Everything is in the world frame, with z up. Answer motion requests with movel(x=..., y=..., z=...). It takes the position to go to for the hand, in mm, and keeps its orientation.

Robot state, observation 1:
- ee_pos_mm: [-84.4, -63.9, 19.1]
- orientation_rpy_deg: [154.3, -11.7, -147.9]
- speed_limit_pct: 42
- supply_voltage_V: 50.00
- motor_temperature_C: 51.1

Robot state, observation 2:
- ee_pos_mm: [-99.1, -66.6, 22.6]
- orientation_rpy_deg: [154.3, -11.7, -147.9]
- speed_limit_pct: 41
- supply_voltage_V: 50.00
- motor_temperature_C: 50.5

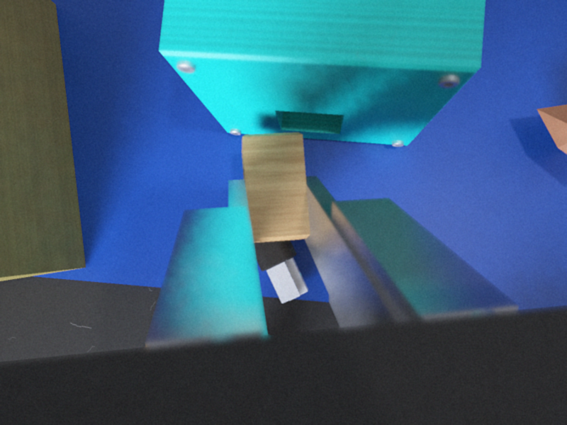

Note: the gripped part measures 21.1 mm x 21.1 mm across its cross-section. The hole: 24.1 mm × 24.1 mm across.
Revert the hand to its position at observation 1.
movel(x=-84.4, y=-63.9, z=19.1)
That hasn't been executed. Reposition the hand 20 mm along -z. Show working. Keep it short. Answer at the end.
Now at [-99.1, -66.6, 22.6]
Move by [0.0, 0.0, -20.0]
x: -99.1 + 0.0 = -99.1
y: -66.6 + 0.0 = -66.6
z: 22.6 - 20.0 = 2.6
So: movel(x=-99.1, y=-66.6, z=2.6)
